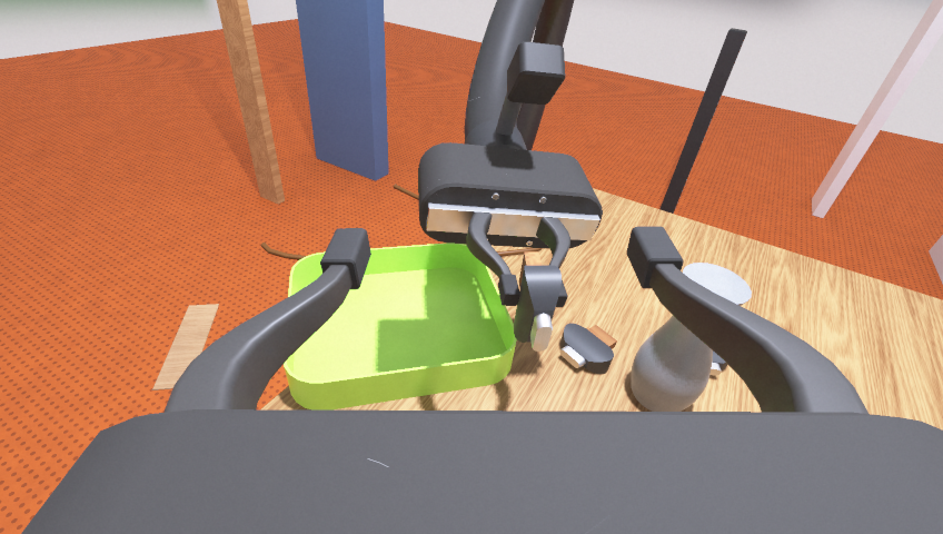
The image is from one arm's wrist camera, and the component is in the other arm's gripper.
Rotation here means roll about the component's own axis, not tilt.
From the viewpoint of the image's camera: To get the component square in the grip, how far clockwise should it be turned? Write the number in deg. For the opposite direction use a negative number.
7
